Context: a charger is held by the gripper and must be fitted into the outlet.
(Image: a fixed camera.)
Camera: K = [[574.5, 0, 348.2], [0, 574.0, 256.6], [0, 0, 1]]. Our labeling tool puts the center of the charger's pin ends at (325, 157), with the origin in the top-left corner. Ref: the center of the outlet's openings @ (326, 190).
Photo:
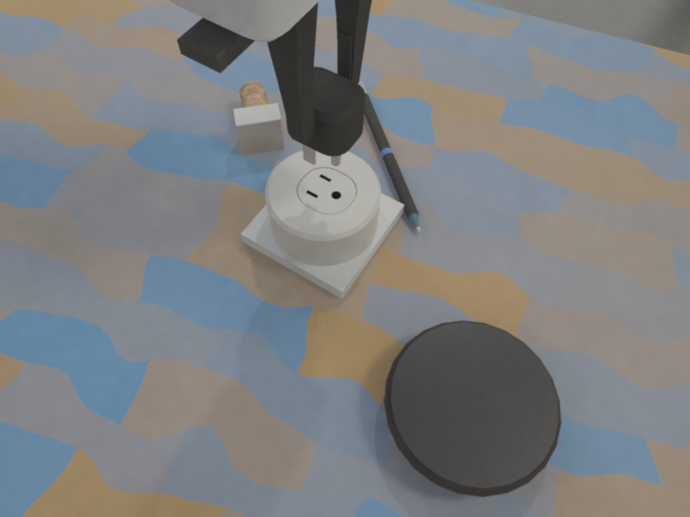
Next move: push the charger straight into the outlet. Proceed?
Yes. It's lined up and straight, so slide it straight in.
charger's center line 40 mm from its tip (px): (324, 97)
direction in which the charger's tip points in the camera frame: [-0.02, 0.50, 0.86]
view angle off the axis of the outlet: 36.6°
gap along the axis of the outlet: 26 mm
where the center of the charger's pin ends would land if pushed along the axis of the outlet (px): (326, 190)
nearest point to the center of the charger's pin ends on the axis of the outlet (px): (326, 158)
